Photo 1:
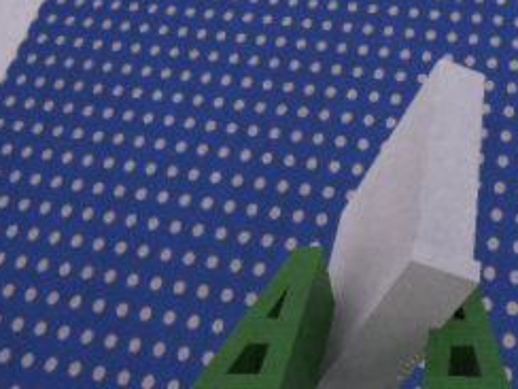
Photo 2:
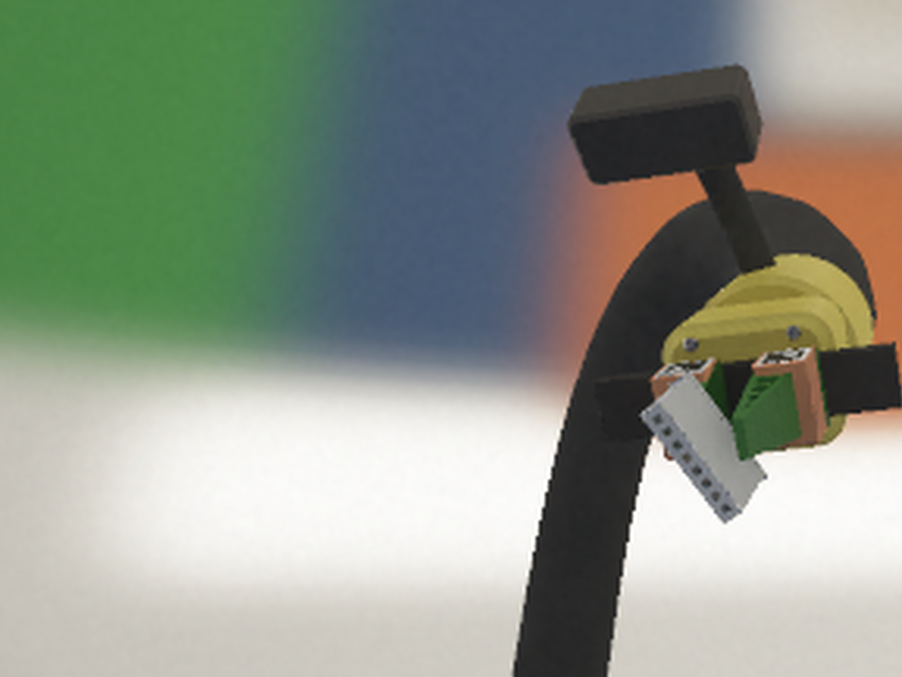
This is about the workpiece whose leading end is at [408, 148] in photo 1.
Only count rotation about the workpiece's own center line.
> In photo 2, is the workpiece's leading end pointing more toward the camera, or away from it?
Toward
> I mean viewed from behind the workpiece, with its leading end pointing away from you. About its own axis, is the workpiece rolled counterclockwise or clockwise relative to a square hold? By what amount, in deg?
Clockwise, 27.8 degrees
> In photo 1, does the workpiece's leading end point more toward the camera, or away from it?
Away
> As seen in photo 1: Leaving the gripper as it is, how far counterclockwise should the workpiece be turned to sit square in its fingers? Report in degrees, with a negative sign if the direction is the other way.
27.8
